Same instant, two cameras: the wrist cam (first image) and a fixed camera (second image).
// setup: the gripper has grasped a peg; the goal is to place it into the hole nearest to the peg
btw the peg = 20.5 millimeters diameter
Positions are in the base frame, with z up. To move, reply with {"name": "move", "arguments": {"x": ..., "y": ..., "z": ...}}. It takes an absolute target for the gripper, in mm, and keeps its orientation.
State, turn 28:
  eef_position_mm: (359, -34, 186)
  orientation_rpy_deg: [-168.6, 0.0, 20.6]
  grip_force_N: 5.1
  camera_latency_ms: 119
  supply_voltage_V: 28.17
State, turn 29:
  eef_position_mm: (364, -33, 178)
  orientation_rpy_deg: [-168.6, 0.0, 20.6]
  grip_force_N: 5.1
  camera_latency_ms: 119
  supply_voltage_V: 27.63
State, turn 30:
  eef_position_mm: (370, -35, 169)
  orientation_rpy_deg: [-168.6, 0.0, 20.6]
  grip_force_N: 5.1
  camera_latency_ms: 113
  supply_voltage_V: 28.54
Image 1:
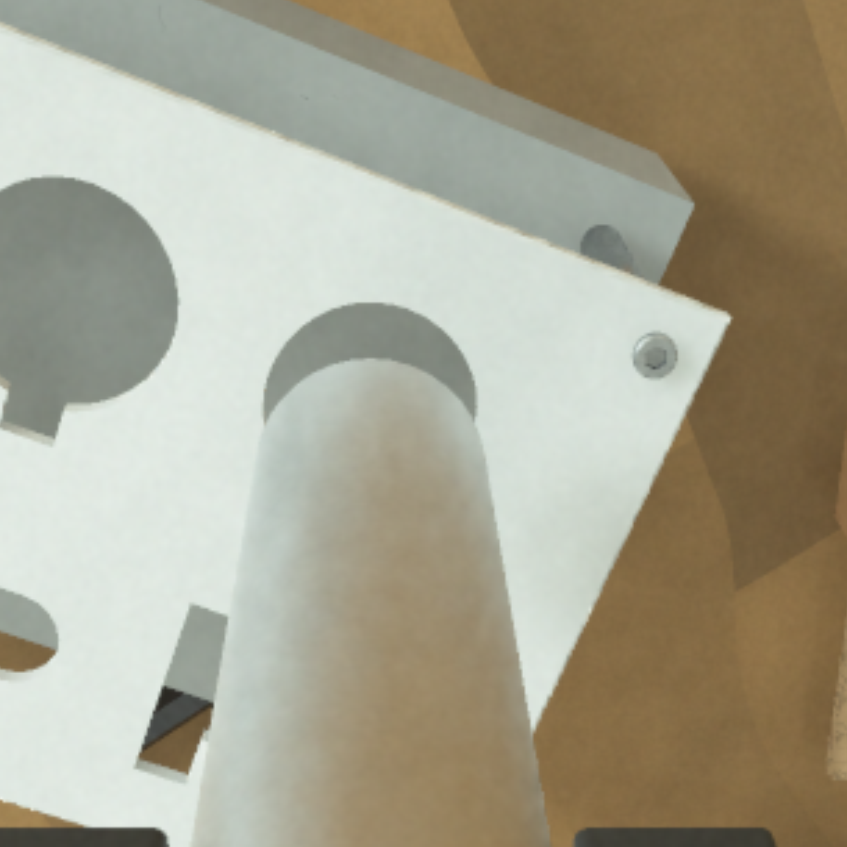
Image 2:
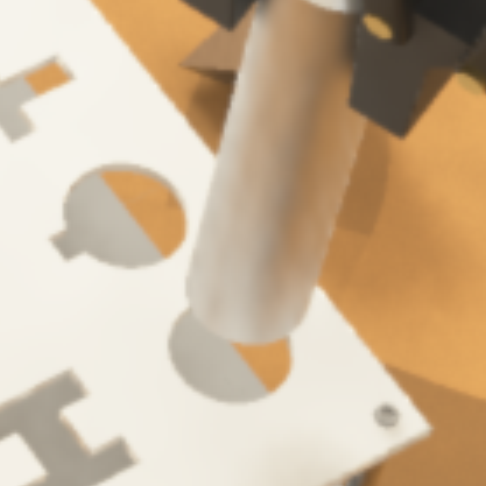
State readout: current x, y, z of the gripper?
(370, -35, 169)
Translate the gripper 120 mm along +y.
{"name": "move", "arguments": {"x": 370, "y": 85, "z": 169}}
